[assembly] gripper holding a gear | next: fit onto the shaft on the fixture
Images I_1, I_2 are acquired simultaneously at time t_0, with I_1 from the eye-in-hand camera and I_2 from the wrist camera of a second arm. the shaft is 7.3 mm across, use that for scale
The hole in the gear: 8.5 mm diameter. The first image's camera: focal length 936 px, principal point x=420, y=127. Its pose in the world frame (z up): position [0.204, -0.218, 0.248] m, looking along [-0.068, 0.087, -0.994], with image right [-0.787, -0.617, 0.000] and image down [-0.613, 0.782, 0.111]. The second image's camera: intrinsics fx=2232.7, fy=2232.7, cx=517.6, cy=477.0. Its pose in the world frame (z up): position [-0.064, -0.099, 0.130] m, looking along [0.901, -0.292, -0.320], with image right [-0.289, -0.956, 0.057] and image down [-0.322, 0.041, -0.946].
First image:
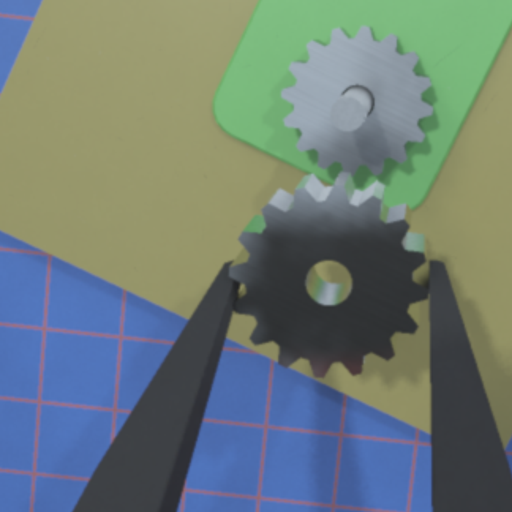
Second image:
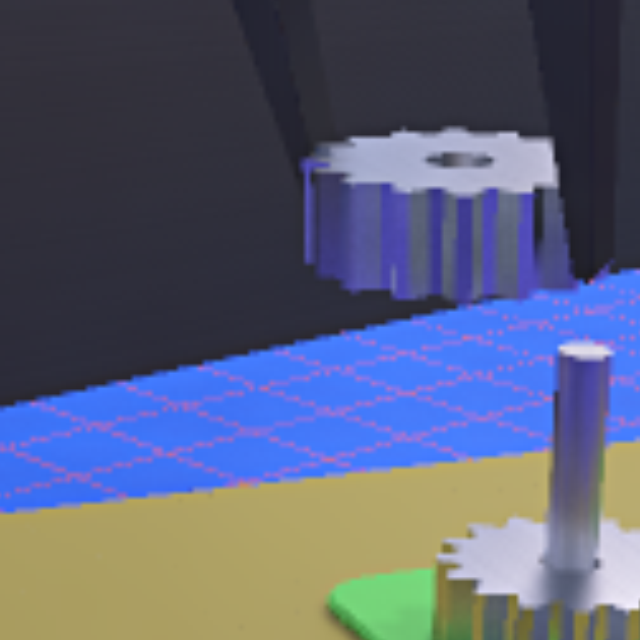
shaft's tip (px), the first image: x=347, y=114
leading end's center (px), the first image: x=335, y=263
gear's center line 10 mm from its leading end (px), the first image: x=330, y=279
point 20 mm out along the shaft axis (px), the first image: x=339, y=124
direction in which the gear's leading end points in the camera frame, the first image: [0.01, -0.15, 0.99]
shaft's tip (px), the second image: x=585, y=350
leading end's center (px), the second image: x=457, y=262
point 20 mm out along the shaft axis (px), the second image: x=595, y=201
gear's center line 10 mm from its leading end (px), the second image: x=459, y=180
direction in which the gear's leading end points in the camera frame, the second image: [-0.03, 0.94, 0.34]
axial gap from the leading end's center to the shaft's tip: 1.6 cm
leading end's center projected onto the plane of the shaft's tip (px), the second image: x=451, y=390
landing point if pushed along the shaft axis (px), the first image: x=342, y=244
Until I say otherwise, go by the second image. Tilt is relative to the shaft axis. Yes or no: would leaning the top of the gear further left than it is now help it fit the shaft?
no
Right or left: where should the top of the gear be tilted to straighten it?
right
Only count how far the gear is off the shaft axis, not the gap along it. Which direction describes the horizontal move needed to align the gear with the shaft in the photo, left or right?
Right
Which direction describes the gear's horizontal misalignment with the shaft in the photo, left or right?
Left
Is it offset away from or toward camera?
Toward
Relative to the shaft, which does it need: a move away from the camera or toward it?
away
